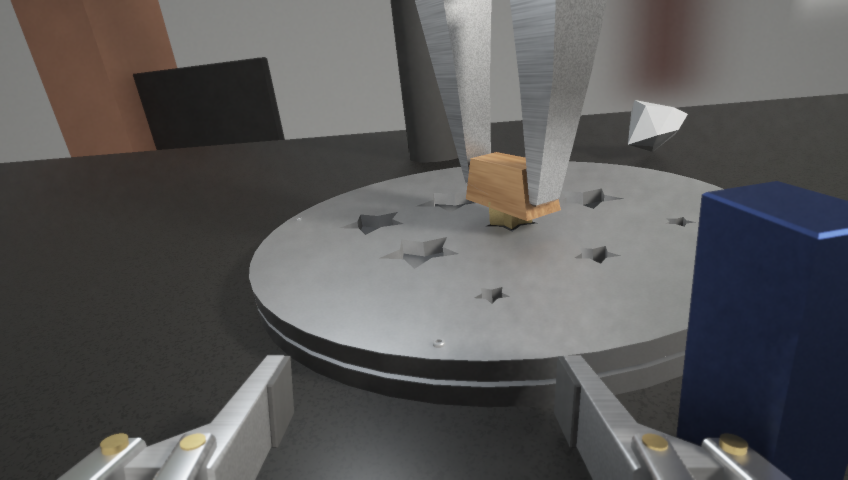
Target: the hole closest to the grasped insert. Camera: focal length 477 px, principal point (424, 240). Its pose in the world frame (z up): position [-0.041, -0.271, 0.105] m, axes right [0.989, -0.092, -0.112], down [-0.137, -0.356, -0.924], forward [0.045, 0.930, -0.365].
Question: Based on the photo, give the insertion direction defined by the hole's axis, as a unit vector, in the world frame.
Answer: [0.00, 0.00, -1.00]
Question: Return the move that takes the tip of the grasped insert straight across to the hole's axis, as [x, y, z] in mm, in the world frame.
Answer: [0.0, 0.0, 0.0]
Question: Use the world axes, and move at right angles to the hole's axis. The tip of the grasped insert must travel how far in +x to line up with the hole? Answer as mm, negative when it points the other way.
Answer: 0.0
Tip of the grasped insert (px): (510, 221)
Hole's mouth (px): (510, 221)
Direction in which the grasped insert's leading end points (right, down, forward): [0.11, 0.92, 0.36]
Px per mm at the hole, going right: 1.9
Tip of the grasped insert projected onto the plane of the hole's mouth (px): (510, 221)
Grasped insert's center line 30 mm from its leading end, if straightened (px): (508, 165)
